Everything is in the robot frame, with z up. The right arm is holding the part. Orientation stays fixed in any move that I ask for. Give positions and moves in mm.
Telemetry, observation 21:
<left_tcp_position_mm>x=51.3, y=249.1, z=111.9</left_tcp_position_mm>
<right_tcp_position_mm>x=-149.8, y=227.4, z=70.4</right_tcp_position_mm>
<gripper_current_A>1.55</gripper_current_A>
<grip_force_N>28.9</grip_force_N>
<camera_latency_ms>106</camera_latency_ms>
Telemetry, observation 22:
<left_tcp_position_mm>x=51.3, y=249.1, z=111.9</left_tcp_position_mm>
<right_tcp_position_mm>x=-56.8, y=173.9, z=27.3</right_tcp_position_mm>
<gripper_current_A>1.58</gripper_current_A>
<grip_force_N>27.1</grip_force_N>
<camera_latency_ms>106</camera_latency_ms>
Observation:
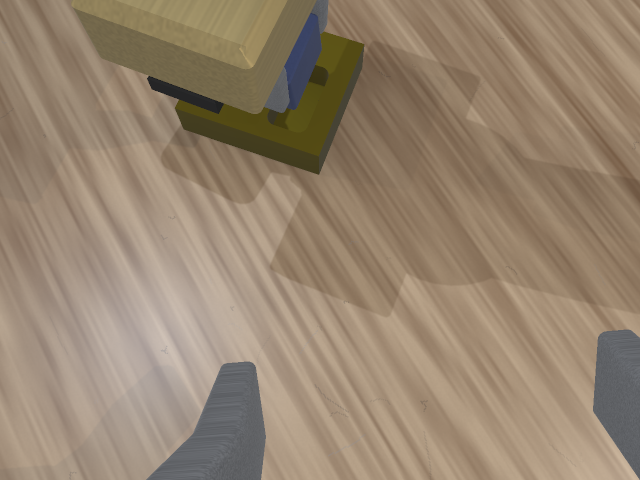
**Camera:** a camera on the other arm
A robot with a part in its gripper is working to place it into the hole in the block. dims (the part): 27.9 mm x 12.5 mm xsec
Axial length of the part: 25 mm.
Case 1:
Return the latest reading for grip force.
27.1 N

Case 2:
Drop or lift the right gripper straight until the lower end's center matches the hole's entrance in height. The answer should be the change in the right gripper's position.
x=0.0, y=0.0, z=-24.2

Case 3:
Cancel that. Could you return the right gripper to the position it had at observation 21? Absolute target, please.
x=-149.8, y=227.4, z=70.4
